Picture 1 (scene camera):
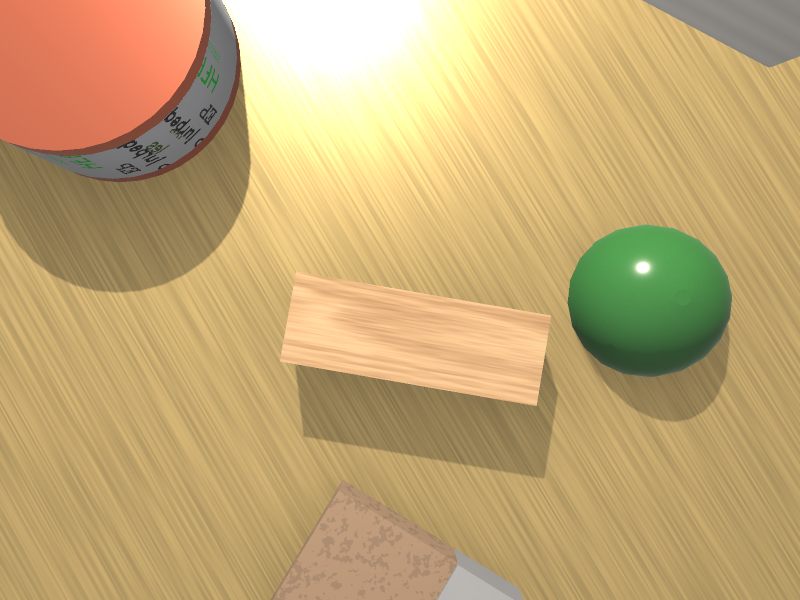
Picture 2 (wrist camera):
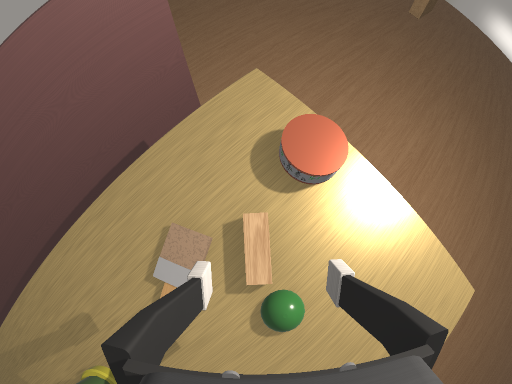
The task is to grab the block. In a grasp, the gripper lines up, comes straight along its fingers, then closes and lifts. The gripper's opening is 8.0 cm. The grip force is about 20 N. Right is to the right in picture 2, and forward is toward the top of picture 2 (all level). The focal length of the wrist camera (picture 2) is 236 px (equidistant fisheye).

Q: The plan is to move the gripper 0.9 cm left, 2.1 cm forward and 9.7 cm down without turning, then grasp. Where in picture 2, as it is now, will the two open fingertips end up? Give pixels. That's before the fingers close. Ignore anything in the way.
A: (219, 251) and (292, 251)

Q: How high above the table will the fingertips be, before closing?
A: 2.5 cm

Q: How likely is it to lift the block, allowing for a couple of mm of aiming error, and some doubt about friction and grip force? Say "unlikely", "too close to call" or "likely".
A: too close to call

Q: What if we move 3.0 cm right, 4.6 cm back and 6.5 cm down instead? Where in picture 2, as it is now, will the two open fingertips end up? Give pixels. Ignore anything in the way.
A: (255, 318) and (336, 313)

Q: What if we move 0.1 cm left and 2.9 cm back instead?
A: (210, 318) and (325, 315)
